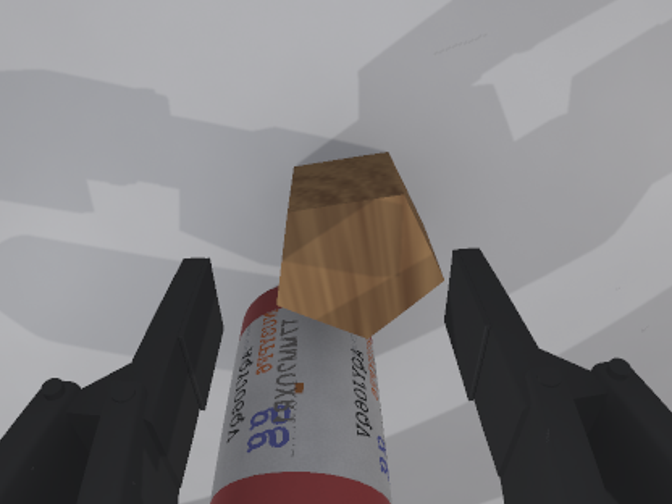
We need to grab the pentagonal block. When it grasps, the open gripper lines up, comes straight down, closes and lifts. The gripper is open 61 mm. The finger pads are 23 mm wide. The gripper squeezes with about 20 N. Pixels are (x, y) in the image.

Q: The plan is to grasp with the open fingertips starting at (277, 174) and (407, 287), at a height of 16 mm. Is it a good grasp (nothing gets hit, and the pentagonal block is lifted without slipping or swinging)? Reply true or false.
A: true
